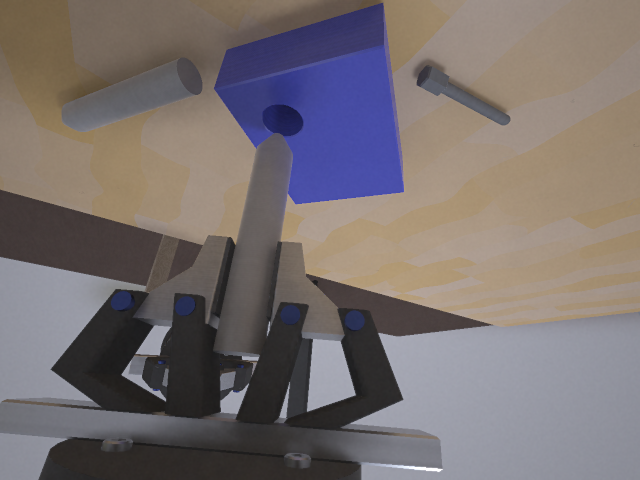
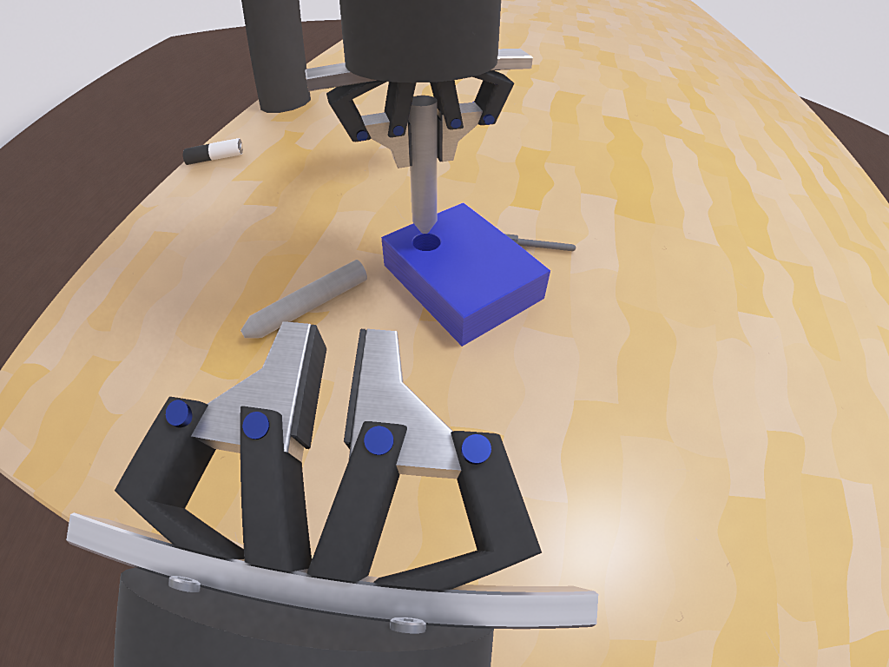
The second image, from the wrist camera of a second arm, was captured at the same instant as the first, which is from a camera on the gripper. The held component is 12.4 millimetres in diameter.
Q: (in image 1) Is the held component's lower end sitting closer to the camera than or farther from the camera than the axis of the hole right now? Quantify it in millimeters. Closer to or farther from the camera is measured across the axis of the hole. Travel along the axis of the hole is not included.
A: Farther, 0.4 mm
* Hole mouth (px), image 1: (282, 122)
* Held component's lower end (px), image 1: (277, 137)
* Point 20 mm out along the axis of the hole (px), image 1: (274, 166)
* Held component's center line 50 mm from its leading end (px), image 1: (253, 274)
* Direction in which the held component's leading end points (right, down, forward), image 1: [0.08, -0.90, 0.43]
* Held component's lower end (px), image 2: (424, 231)
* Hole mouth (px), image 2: (426, 241)
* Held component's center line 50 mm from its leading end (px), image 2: (423, 142)
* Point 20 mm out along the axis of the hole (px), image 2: (425, 210)
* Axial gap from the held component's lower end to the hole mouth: 7.2 mm
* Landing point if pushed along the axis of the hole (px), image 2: (425, 242)
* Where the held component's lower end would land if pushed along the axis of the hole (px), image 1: (280, 122)

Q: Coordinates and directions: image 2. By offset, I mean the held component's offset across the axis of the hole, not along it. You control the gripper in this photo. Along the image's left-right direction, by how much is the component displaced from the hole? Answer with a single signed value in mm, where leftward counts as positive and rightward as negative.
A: +0.7 mm

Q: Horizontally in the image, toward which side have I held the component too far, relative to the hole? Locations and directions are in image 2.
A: The left.
